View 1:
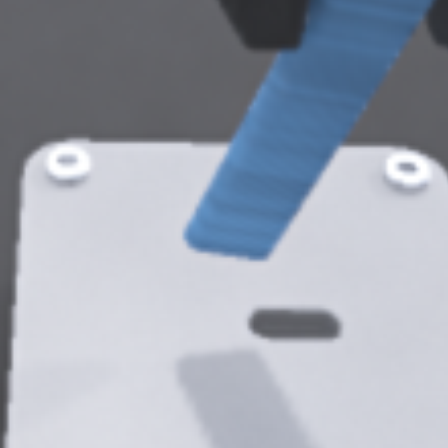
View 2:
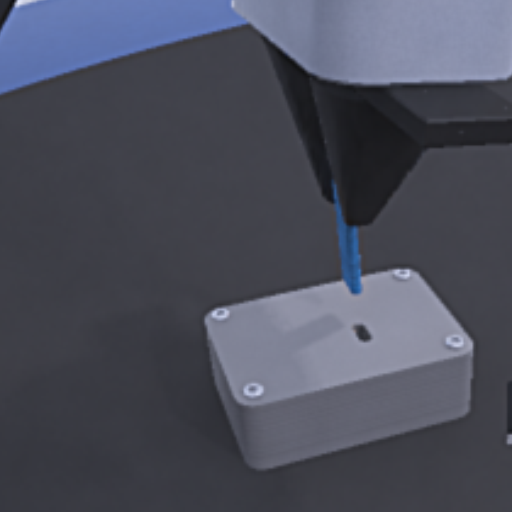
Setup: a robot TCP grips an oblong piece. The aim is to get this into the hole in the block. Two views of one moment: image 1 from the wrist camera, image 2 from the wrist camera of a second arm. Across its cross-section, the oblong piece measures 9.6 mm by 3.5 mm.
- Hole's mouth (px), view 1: (295, 323)
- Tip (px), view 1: (227, 242)
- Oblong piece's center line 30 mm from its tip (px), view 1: (346, 39)
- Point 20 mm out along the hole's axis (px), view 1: (321, 192)
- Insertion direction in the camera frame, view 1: [0.00, 0.78, 0.63]
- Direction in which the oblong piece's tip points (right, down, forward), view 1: [-0.23, 0.68, 0.70]
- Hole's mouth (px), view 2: (361, 332)
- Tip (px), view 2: (352, 284)
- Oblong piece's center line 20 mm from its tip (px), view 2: (347, 236)
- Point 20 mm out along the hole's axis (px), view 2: (359, 275)
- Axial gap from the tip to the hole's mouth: 12 mm
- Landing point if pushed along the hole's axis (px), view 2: (353, 317)
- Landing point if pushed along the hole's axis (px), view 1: (216, 318)
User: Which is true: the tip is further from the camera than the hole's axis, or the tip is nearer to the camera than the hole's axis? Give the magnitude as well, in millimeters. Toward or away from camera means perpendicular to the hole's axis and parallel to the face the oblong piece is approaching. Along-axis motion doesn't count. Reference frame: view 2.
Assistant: Further, 8 mm
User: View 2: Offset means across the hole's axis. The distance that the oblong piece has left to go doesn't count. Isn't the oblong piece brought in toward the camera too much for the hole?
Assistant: No
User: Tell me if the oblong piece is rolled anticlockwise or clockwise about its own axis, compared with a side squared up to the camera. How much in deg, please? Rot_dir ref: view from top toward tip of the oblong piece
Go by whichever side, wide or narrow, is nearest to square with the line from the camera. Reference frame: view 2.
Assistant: Can't tell exactly from this view: probably between 7 deg anticlockwise and 39 deg anticlockwise. A closer look or another angle would help.
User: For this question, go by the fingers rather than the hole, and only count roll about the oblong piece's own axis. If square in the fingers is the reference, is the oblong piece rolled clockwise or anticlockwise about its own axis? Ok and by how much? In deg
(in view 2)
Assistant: Clockwise, 1 deg
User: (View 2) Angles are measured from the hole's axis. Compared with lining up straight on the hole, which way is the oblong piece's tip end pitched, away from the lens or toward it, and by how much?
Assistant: Away from the lens, 15°
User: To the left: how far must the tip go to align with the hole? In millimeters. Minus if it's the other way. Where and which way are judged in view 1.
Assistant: -8
